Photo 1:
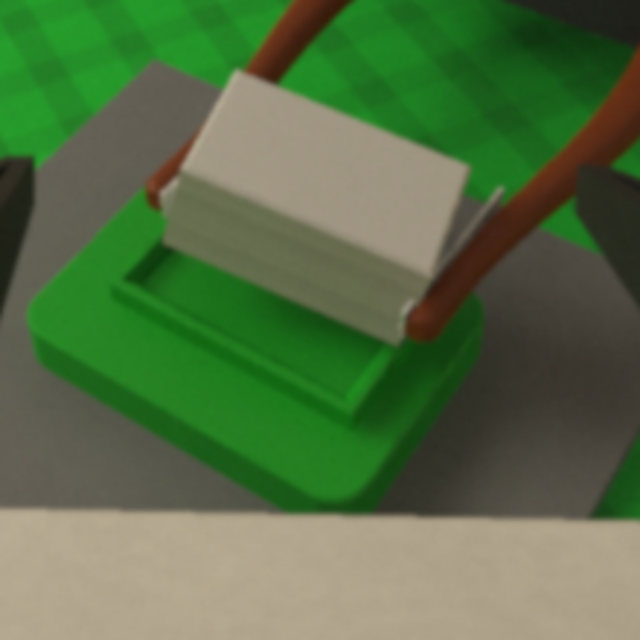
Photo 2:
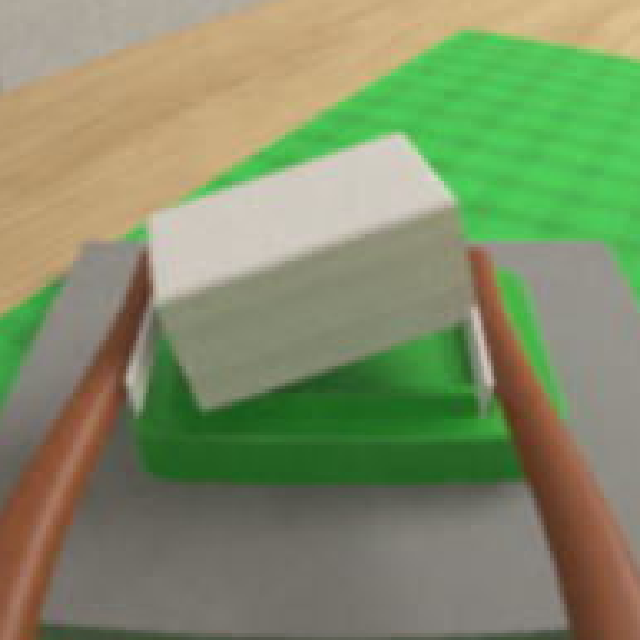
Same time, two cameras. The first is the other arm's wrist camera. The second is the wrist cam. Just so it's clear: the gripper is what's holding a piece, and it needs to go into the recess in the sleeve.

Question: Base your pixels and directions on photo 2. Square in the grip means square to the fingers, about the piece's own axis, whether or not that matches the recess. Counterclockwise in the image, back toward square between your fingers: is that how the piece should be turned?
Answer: No
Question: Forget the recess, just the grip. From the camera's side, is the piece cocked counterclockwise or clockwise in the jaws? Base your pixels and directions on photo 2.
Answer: counterclockwise
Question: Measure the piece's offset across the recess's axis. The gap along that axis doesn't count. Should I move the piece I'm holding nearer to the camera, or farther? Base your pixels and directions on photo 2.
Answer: I should move it farther.
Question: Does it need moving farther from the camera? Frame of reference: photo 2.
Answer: Yes.
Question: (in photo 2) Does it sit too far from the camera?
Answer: No.
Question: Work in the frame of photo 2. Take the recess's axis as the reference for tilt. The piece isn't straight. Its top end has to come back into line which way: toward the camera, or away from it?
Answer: away
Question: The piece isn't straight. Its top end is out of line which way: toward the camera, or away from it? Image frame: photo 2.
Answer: toward
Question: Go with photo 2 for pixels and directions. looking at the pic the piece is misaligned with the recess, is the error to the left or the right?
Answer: to the left
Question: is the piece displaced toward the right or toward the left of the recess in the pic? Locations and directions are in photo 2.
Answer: toward the left
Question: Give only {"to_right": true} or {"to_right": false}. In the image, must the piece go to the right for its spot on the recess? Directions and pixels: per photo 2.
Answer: {"to_right": true}
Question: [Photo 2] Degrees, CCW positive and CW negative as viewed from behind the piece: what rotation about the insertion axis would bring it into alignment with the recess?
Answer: -14°
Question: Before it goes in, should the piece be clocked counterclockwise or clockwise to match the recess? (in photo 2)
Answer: clockwise
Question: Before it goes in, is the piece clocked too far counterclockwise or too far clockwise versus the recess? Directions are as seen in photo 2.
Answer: counterclockwise
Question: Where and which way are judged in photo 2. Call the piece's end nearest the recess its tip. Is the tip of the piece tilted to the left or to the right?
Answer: The tip is tilted to the right.
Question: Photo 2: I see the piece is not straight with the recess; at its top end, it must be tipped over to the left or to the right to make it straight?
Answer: It must be tipped to the right.
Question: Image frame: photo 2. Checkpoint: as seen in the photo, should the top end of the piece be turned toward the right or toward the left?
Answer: right
